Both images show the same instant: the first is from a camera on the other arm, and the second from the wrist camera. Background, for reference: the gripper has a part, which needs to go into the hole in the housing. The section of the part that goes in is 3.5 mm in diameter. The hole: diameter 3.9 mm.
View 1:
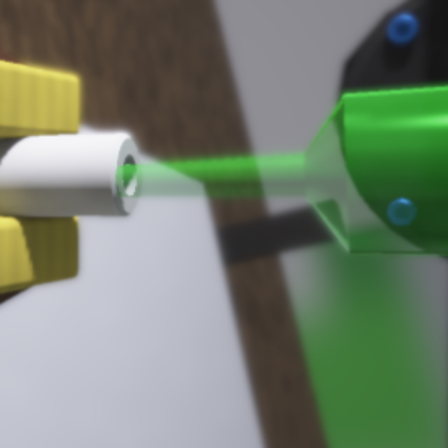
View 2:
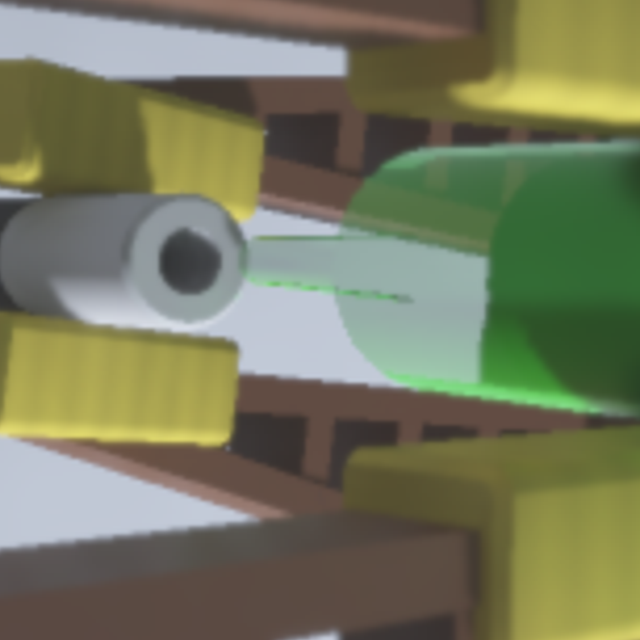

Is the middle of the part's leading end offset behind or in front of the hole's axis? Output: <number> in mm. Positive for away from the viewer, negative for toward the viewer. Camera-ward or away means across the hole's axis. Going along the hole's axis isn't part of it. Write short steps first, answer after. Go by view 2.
View 2: leading end at [260, 260], hole at [190, 261]
View 1: leading end at [120, 181], hole at [130, 175]
Let g be the gap along the axis, d the offset away from view 2's camera, and s the offset downward in view 2
s ≈ -0.1 mm
In view 2 it looks 3.9 mm out along the axis: 0.47 g + 0.88 d = 3.9
In view 1 it looks -0.8 mm out along the axis: 0.94 g - 0.34 d - 0.04 s = -0.8
Solving: g = 0.6 mm, d = 4.1 mm
Final answer: 4.1

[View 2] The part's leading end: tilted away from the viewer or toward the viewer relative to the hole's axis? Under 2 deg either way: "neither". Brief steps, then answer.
If it were straight, the part would be seen about 30° from end-on
It's seen about 29° from end-on
Its back end leans 30 - 29 = 1° toward the viewer, so its leading end points away from the viewer
Final answer: neither
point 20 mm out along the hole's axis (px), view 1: [361, 171]
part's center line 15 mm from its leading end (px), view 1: [300, 175]
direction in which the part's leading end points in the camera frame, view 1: [-0.93, 0.03, 0.36]
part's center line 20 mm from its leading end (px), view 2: [457, 270]
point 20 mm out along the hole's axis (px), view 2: [394, 265]
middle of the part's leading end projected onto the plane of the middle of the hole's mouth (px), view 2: [255, 260]
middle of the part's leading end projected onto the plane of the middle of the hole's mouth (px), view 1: [114, 181]

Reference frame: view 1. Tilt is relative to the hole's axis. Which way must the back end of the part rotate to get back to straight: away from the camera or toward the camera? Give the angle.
Toward the camera, 2°

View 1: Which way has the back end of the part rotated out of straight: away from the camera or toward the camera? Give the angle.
Away from the camera, 2°

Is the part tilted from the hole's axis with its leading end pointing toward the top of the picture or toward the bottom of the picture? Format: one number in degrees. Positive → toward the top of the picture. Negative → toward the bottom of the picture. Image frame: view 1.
-1
